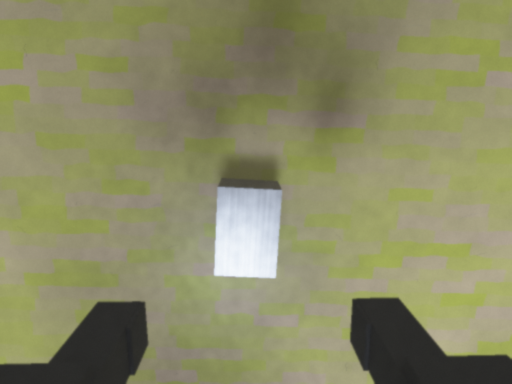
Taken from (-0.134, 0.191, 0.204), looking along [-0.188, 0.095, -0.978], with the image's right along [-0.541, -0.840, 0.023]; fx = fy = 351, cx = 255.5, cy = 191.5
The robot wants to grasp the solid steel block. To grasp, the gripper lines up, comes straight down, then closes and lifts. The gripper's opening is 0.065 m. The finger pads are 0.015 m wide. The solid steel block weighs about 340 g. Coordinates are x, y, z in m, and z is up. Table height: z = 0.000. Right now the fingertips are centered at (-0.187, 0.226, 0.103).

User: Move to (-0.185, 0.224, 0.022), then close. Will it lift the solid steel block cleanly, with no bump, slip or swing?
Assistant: Yes.

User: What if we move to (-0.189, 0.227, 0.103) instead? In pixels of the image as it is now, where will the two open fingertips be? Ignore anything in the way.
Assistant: (147, 329) and (350, 326)

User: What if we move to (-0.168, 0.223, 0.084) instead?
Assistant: (136, 247) and (317, 245)

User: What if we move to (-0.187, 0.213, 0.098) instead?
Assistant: (183, 293) and (379, 291)

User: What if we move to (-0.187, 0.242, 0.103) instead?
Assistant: (106, 348) and (307, 344)

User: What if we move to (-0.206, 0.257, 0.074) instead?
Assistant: (133, 354) and (289, 351)

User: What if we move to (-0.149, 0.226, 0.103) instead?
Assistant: (70, 226) and (288, 224)

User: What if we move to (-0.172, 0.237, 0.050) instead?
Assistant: (138, 243) and (279, 242)
